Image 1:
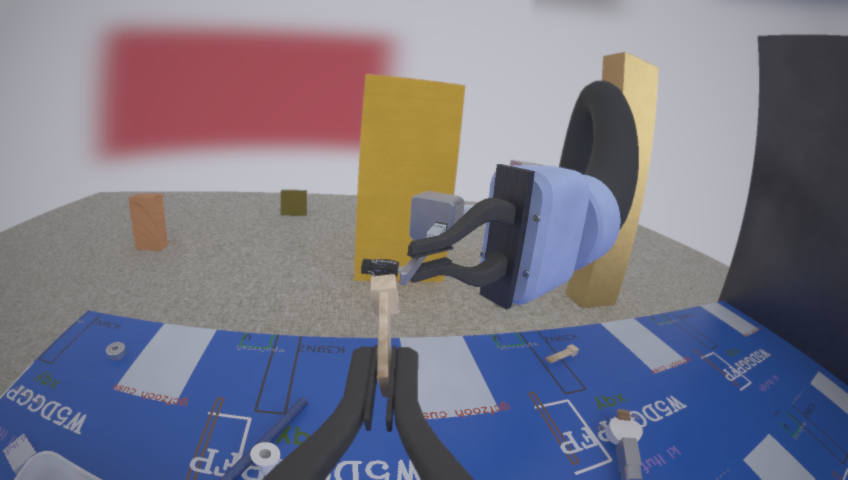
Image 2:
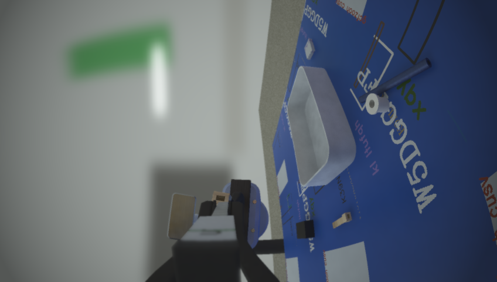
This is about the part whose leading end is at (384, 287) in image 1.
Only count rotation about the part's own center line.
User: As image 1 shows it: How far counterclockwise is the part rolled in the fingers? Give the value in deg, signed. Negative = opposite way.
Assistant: 4.9
